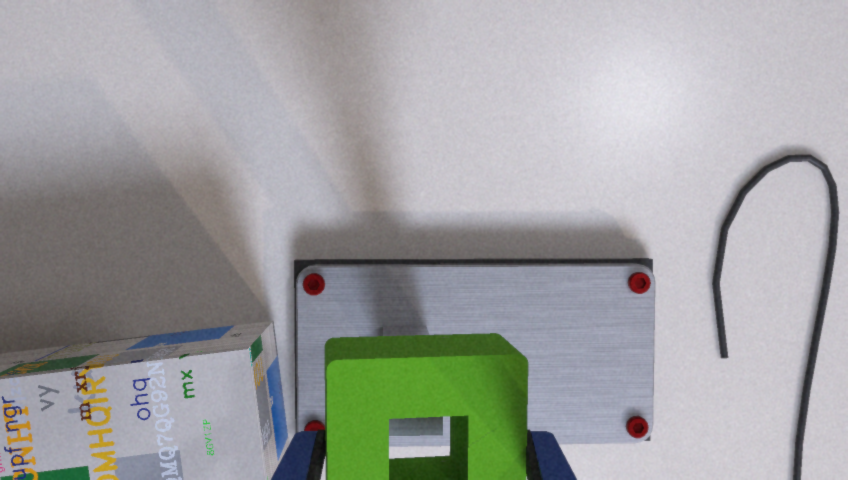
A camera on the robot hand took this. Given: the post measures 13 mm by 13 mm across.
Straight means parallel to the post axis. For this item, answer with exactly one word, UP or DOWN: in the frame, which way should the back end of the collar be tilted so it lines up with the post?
UP
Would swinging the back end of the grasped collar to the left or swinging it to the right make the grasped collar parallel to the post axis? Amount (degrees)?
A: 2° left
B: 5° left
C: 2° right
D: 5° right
B
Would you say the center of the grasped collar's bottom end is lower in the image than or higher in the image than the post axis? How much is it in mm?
0 mm
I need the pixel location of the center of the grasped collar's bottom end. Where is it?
(415, 422)
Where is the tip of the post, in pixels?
(413, 406)
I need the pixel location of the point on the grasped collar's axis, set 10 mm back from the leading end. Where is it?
(422, 440)
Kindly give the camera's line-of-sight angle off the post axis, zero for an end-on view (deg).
15
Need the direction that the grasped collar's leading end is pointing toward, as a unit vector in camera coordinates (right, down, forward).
[-0.15, -0.09, 0.98]
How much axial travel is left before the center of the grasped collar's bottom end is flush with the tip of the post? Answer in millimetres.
Unclear when looking along the axis: about 0 to 17 mm. A look from the side would help.
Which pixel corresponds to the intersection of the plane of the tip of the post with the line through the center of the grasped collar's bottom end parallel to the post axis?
(413, 407)
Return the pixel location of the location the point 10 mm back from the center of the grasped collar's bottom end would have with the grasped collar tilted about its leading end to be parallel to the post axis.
(417, 437)
